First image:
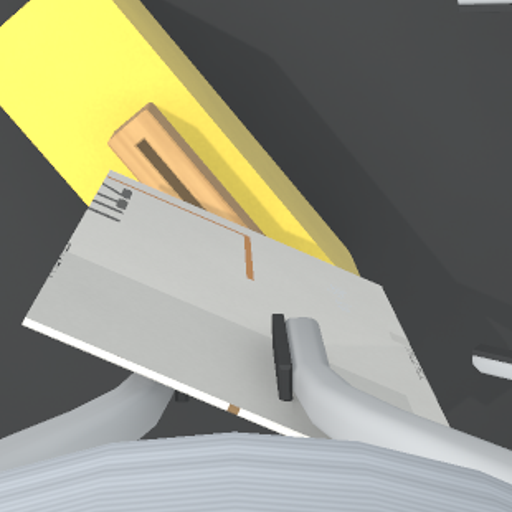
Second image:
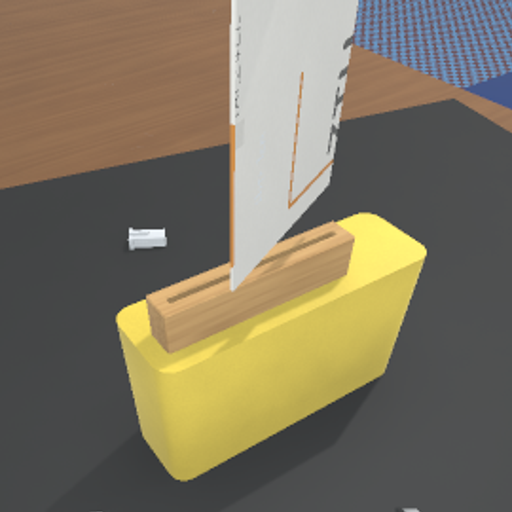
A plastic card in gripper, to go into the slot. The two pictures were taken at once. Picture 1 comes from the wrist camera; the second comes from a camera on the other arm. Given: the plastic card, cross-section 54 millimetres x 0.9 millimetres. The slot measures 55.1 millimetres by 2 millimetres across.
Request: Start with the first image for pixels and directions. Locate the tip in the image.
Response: [245, 230]
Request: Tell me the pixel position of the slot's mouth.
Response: [232, 250]
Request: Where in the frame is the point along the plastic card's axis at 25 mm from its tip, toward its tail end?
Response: [248, 266]
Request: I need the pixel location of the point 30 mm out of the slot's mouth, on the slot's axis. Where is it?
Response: [233, 296]
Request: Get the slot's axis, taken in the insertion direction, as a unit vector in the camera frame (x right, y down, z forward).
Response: [0.04, -0.21, 0.98]
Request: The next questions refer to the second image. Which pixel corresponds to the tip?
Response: [284, 232]
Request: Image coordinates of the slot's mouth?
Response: [256, 264]
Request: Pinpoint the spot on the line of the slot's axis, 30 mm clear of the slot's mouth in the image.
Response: [262, 145]
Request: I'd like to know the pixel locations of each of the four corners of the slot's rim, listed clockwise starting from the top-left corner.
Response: [167, 297], [330, 231], [335, 234], [171, 302]
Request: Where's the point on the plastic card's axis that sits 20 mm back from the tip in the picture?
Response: [293, 146]
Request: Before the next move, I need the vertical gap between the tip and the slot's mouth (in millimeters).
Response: 11.2
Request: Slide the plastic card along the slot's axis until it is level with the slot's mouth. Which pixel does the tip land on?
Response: [280, 270]
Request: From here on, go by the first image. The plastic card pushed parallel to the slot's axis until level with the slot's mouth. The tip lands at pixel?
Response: [244, 216]
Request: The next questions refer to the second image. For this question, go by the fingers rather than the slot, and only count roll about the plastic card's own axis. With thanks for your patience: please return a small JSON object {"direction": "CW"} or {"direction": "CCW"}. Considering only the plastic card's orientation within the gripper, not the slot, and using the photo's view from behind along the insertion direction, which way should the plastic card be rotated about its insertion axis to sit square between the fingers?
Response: {"direction": "CCW"}
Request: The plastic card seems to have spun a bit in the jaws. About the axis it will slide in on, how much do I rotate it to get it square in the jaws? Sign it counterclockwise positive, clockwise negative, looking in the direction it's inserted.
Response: 25°
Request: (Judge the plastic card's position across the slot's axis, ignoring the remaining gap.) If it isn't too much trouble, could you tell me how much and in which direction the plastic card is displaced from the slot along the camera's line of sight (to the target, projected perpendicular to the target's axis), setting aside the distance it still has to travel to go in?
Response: 2.4 mm toward the camera
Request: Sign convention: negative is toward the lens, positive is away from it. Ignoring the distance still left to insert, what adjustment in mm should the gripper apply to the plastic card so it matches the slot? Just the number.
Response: 2.4
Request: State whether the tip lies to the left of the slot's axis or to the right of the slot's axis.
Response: Right
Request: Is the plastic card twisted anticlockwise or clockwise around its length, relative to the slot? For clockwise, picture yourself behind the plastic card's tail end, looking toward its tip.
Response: Anticlockwise
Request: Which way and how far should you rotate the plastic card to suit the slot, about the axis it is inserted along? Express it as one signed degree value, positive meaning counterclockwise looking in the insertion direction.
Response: -27°
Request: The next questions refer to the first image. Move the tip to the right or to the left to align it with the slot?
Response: Left
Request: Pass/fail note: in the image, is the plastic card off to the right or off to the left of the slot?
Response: Off to the right
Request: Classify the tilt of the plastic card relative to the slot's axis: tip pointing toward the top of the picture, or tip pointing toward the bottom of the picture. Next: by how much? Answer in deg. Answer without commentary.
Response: 0°
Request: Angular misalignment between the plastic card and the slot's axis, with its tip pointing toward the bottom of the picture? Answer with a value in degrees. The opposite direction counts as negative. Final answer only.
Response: 0
